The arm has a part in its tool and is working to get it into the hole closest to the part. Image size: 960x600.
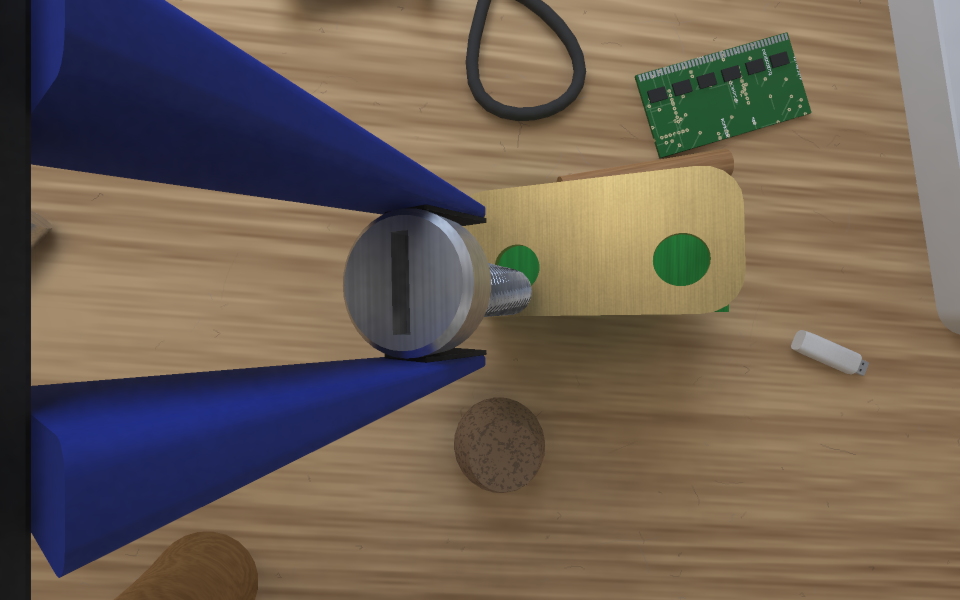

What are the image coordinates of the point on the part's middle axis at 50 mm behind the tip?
(447,286)
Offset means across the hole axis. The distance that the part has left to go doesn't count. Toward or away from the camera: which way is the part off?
Toward the camera
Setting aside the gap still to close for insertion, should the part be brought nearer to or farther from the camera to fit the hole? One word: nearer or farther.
farther
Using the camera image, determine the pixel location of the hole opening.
(516,268)
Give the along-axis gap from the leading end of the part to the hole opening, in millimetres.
9 mm
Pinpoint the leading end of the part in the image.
(510,291)
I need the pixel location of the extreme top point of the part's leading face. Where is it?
(513,270)
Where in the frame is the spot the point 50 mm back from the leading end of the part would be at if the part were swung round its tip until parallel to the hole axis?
(447,286)
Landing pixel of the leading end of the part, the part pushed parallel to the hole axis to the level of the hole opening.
(517,292)
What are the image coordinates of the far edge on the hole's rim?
(494,264)
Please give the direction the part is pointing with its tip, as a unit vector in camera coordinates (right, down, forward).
[0.37, 0.00, 0.93]
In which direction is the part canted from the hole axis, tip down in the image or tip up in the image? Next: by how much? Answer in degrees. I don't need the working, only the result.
0°
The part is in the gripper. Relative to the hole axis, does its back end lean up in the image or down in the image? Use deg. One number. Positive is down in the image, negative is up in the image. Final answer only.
0
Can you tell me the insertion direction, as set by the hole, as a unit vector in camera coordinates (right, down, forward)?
[0.37, 0.00, 0.93]
